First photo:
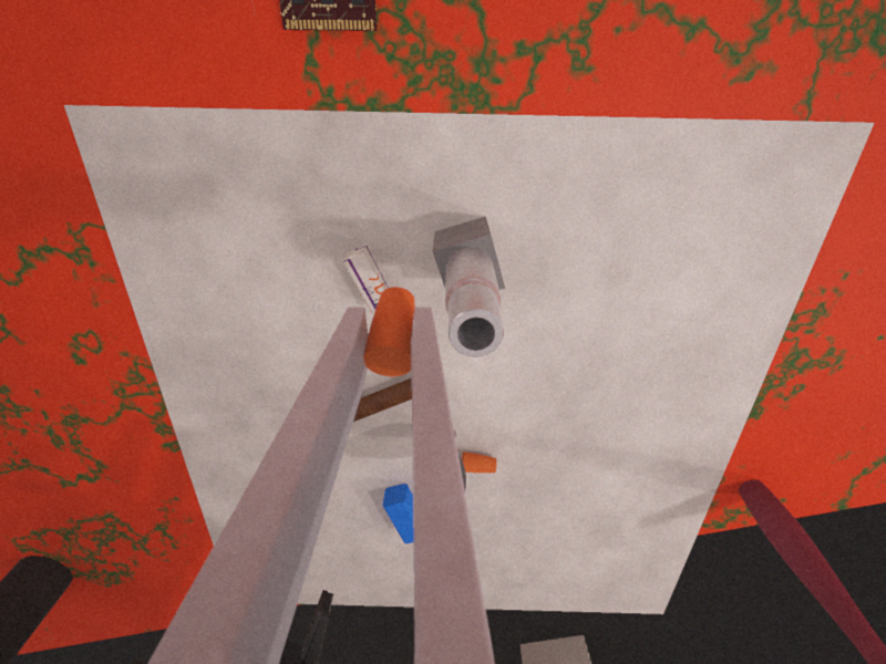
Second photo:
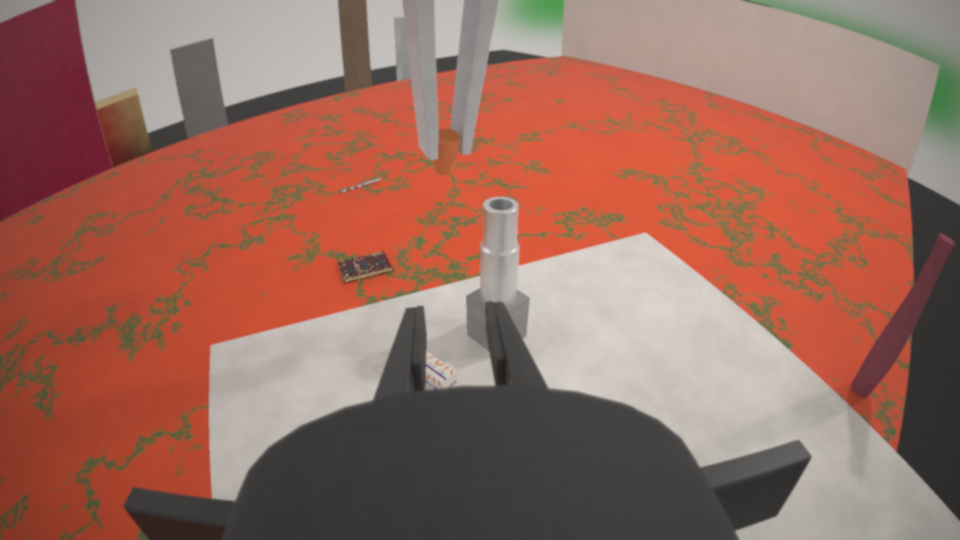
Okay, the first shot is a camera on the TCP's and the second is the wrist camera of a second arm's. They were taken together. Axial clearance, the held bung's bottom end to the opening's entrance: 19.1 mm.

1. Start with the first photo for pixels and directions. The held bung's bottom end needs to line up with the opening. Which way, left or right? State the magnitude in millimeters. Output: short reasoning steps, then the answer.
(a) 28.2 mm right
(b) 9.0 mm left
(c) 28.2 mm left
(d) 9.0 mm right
Tip at [397, 299], opening at [476, 334]
Gap along the axis ≈ 19.1 mm
Pushed straight in, it lands at [403, 277]
Its miss has a component of 75.8 px left
Scale that way ≈ 2.69 px/mm
Offset = 75.8 / 2.69 = 28.2 mm
=> a
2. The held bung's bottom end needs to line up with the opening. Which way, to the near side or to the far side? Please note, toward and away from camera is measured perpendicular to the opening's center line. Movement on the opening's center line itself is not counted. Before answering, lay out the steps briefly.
The first photo: tip at [397, 299], opening at [476, 334]
The second photo: tip at [443, 168], opening at [500, 204]
Let g be the gap along the axis, d the offset away from the first photo's camera, and s the offset to the right in the first photo
s ≈ -28.2 mm
In the first photo it looks -13.8 mm out along the axis: 0.48 g + 0.86 d + 0.15 s = -13.8
In the second photo it looks 20.4 mm out along the axis: 0.89 g - 0.42 d + 0.2 s = 20.4
Solving: g = 19.0 mm, d = -21.7 mm
=> far side
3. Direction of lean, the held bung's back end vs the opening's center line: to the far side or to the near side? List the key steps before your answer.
If it were straight, the held bung would be seen about 25° from end-on
It's seen about 46° from end-on
Its back end leans 46 - 25 = 21° to the far side, so its tip points to the near side
=> far side
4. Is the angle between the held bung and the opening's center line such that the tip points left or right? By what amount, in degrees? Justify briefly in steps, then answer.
Tip at [397, 299]
20 mm back along its center line: [390, 348]
If it were straight, that would be at [389, 328]
The difference has a component of 0.2 px left
At about 3.46 px/mm, that's 0.2 / 3.46 = 0.1 mm
Its back end leans asin(0.1 / 20) = 0° that way
=> 0°
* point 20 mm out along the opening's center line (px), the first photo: [479, 361]
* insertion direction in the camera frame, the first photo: [0.02, -0.47, 0.88]
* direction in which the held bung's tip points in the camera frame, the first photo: [0.04, -0.77, 0.64]
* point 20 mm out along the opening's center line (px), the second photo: [501, 173]
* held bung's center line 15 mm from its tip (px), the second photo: [445, 150]
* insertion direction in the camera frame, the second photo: [0.00, 0.81, 0.58]
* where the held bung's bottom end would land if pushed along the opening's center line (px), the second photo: [444, 197]
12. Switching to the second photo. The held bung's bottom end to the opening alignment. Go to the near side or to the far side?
near side
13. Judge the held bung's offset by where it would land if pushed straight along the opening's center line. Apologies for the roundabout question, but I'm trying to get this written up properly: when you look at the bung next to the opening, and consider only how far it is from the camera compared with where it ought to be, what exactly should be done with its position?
Move it closer to the camera
